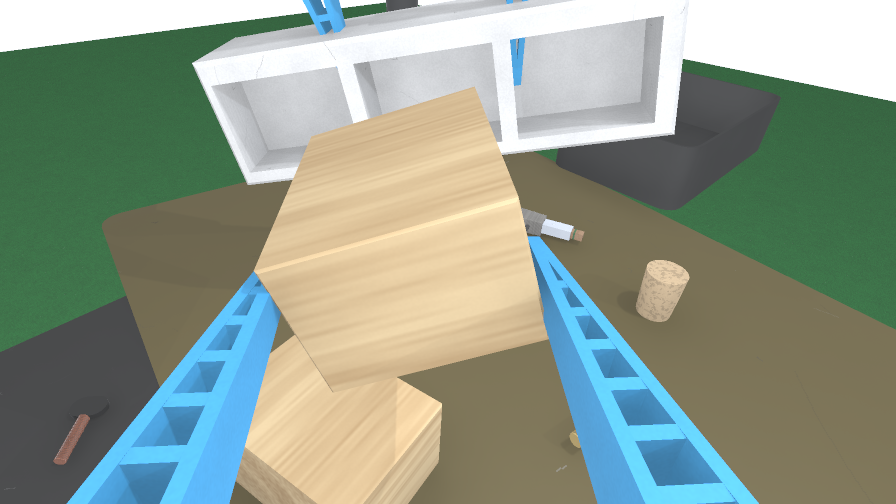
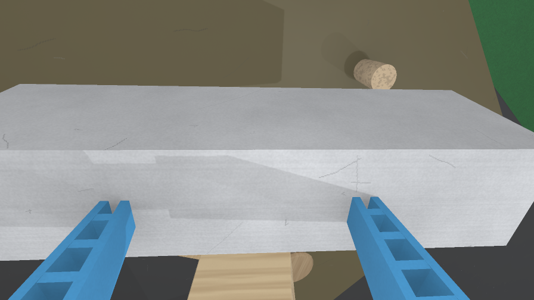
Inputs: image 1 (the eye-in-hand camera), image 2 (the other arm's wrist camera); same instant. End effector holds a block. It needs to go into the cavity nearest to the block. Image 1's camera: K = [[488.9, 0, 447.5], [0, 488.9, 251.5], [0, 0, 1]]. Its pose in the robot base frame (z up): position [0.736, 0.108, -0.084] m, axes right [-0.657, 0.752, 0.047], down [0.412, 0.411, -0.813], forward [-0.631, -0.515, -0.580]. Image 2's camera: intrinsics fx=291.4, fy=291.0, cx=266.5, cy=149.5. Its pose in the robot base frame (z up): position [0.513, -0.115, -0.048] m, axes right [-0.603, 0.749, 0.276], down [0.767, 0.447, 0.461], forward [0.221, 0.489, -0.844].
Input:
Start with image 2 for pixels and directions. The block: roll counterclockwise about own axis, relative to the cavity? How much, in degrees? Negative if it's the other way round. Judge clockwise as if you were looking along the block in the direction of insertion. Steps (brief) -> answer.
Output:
Across its leading end, its midline runs from (194, 277) to (289, 274)
Matched to the cavity, that would run from (193, 282) to (289, 269)
So it's rolled about 6° counterclockwise
Final answer: +6
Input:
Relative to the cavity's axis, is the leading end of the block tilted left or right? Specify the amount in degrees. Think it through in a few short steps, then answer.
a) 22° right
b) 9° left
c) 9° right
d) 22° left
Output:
Leading end at (241, 275)
10 mm back along its center line: (243, 286)
If it were straight, that would be at (241, 286)
The difference has a component of 2.4 px right
At about 1.64 px/mm, that's 2.4 / 1.64 = 1.5 mm
Its back end leans asin(1.5 / 10) = 9° that way, so its leading end points left
Final answer: b
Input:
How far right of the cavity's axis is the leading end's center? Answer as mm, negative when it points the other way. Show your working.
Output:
Leading end at (241, 275), cavity at (244, 202)
Gap along the axis ≈ 57.5 mm
Pushed straight in, it lands at (240, 200)
Its miss has a component of 3.6 px left
Scale that way ≈ 2.03 px/mm
Offset = 3.6 / 2.03 = 1.8 mm
Final answer: -1.8
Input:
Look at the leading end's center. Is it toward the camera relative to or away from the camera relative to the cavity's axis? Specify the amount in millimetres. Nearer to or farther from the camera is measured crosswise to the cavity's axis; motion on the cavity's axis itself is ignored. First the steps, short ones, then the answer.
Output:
Image 2: leading end at (241, 275), cavity at (244, 202)
Image 1: leading end at (411, 165), cavity at (430, 104)
Let g be the gap along the axis, d the offset away from image 2's camera, and s the offset to the right in image 2
s ≈ -1.8 mm
In image 2 it looks 42.9 mm out along the axis: 0.77 g - 0.64 d - 0.01 s = 42.9
In image 1 it looks 22.9 mm out along the axis: 0.36 g + 0.84 d - 0.4 s = 22.9
Solving: g = 57.2 mm, d = 1.9 mm
Final answer: away, 1.9 mm
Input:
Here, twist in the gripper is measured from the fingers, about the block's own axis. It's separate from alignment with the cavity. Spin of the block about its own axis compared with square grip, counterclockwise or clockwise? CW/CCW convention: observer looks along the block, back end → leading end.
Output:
counterclockwise
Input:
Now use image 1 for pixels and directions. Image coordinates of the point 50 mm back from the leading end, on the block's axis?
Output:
(412, 240)
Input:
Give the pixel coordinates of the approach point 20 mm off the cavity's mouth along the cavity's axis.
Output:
(425, 120)
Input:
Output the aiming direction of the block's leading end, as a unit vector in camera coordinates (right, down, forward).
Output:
[-0.07, -0.57, 0.82]
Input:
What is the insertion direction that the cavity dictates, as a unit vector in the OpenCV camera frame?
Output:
[0.07, -0.60, 0.80]
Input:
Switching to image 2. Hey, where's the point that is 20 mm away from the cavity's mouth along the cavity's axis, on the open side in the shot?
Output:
(244, 232)
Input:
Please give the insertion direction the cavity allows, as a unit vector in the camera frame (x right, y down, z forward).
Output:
[0.04, -0.87, -0.49]
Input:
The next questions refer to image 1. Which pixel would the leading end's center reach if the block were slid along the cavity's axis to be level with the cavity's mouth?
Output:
(427, 108)
